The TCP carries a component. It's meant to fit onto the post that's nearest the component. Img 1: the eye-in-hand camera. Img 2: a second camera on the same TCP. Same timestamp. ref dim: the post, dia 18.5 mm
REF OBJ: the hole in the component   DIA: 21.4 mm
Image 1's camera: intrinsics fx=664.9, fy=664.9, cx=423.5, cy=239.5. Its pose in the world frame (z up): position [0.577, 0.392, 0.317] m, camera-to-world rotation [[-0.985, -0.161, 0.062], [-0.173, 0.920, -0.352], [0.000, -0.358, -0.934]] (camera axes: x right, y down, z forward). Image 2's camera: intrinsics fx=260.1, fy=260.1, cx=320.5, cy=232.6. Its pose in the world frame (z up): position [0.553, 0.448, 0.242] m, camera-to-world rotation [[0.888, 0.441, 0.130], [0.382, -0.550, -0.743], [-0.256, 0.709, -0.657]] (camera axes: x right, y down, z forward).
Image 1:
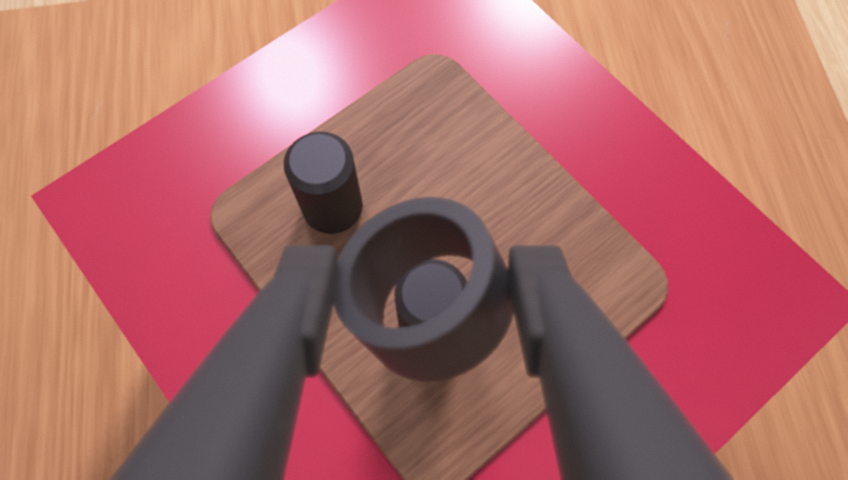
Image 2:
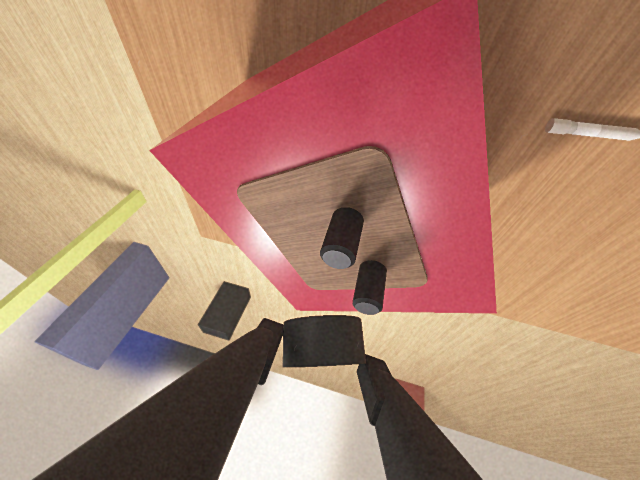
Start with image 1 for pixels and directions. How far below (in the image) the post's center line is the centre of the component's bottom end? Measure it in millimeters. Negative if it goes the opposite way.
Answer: 14
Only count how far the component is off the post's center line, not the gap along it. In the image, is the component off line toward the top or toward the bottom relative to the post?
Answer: Toward the bottom
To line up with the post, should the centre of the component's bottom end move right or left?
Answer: left
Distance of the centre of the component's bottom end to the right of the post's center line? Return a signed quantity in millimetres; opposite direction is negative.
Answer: 1
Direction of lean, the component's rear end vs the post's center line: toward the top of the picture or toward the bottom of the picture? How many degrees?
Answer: 12.7° up
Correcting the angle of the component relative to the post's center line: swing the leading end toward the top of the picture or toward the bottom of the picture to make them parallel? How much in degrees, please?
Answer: 12.7° up
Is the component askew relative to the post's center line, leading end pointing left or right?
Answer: right
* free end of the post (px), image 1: (432, 292)
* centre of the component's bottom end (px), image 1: (438, 307)
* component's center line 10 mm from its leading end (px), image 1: (419, 280)
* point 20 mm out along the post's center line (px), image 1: (433, 265)
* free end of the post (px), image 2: (336, 260)
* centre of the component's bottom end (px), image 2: (322, 320)
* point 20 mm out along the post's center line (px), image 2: (326, 294)
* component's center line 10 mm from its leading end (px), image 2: (323, 351)
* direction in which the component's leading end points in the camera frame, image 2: [-0.05, -0.90, 0.43]
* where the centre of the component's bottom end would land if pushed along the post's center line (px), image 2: (343, 243)
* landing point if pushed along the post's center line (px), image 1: (435, 350)
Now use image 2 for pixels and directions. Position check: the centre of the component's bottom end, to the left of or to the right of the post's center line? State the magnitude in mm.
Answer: 1 mm right
